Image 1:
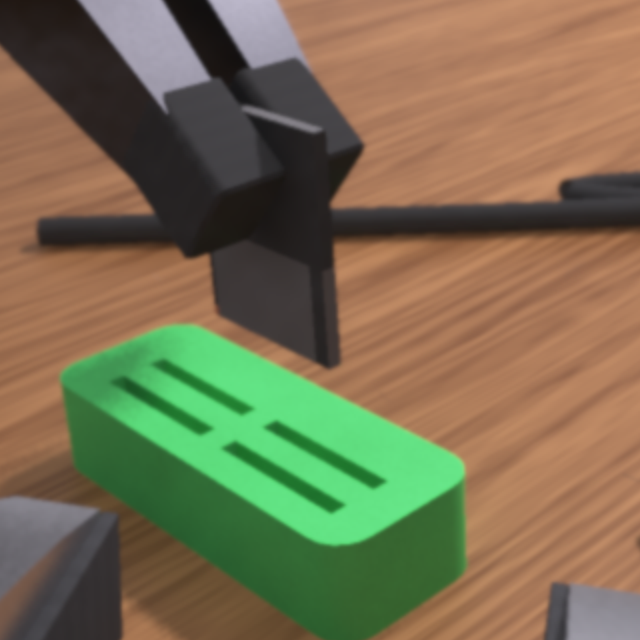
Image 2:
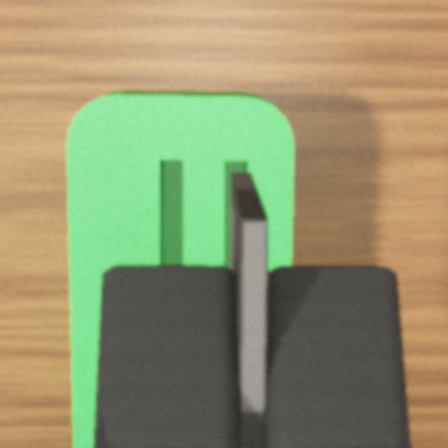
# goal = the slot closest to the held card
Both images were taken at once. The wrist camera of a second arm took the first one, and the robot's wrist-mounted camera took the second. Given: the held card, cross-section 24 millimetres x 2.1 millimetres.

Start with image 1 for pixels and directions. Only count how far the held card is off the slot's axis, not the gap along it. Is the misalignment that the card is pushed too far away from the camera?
No
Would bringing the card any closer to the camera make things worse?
Yes
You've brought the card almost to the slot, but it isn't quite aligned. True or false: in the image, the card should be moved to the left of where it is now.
True
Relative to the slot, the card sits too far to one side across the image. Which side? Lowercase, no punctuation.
right
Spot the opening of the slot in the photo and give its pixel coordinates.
(281, 475)
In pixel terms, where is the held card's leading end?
(276, 339)
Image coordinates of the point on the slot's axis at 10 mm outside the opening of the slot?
(275, 414)
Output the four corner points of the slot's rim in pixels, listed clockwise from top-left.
(219, 448), (235, 440), (347, 505), (331, 514)
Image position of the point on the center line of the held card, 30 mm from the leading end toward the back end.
(257, 126)
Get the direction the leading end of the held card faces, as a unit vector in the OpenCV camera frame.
[0.03, 0.92, 0.40]
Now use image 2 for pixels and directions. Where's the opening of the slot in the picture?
(235, 261)
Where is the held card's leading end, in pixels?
(240, 287)
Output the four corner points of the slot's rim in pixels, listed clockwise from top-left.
(224, 160), (248, 160), (245, 358), (222, 358)
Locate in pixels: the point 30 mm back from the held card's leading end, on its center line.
(252, 367)
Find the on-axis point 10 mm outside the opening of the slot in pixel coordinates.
(237, 277)
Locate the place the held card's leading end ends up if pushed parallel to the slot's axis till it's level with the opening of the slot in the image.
(235, 249)
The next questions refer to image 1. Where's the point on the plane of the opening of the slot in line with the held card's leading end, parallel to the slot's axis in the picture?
(288, 479)
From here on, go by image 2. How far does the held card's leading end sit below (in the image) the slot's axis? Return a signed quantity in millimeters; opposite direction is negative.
-1.5
